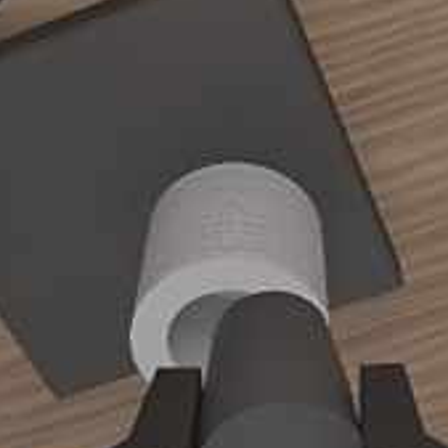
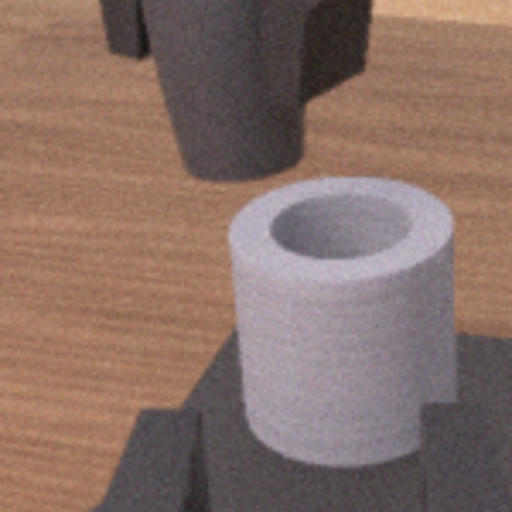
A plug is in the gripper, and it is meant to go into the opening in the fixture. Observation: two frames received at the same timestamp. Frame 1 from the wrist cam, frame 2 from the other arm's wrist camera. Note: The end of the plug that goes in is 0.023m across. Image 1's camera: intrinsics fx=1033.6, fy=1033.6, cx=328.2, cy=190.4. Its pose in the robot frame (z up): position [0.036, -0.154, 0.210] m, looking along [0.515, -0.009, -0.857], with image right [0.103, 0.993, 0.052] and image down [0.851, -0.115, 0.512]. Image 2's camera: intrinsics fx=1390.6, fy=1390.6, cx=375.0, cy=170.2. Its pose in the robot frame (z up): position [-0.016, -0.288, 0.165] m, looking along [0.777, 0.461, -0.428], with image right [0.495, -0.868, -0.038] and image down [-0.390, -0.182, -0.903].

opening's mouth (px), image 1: (230, 341)
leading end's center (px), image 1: (271, 337)
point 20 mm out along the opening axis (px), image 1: (227, 416)
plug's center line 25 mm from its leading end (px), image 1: (280, 443)
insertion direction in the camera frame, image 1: [-0.05, -0.51, 0.86]
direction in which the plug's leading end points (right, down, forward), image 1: [-0.10, -0.50, 0.86]
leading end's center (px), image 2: (244, 157)
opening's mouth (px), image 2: (341, 225)
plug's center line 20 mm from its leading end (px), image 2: (228, 37)
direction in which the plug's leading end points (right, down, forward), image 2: [0.09, 0.91, 0.40]
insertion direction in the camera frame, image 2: [0.04, 0.90, 0.43]
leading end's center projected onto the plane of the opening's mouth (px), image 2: (252, 246)
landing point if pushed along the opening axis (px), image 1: (270, 281)
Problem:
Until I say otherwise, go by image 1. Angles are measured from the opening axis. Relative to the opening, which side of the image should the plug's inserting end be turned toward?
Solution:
Right
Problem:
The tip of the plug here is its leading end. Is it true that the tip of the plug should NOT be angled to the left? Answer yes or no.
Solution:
yes
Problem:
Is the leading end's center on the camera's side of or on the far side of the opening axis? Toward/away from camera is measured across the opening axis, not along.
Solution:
camera's side
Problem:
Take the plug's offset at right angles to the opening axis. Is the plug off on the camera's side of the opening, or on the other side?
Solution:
the camera's side
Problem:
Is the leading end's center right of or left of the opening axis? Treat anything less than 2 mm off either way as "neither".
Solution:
right
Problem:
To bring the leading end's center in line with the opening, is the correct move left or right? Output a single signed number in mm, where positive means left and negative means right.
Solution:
7
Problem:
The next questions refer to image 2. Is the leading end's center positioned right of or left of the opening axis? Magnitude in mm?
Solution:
left, 15 mm
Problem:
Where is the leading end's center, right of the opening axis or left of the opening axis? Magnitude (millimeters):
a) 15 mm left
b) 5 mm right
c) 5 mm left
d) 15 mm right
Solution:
a
